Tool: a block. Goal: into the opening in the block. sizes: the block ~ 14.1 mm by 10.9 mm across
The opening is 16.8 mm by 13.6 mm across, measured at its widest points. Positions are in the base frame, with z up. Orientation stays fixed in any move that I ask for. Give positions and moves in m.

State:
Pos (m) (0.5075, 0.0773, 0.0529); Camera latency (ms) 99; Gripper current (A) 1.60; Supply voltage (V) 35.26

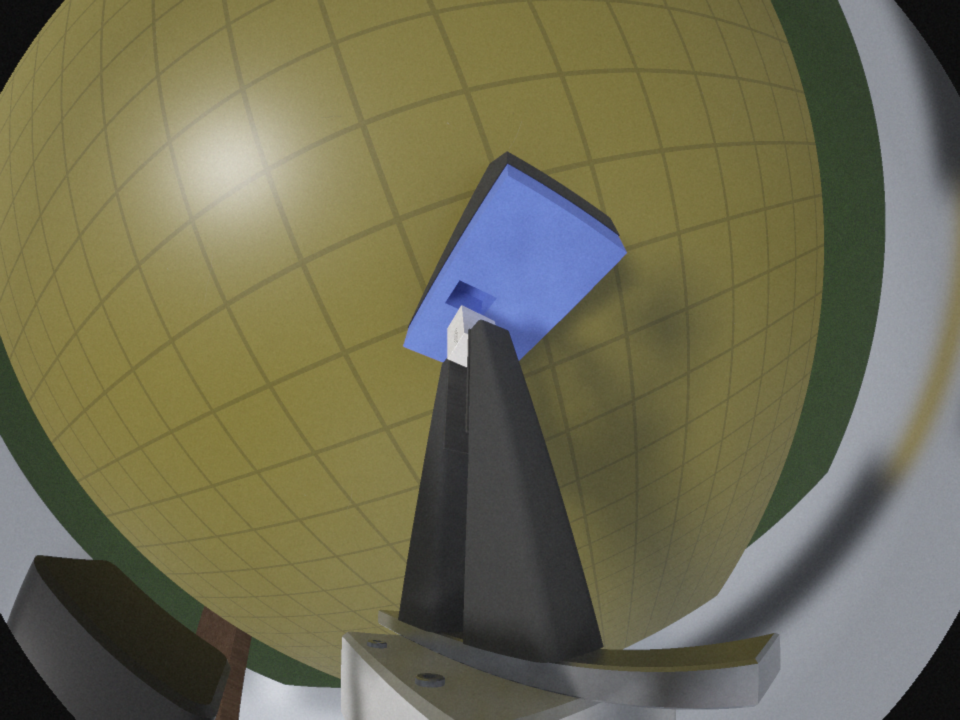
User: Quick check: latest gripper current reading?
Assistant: 1.60 A
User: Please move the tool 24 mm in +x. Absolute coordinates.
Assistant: (0.5315, 0.0773, 0.0529)
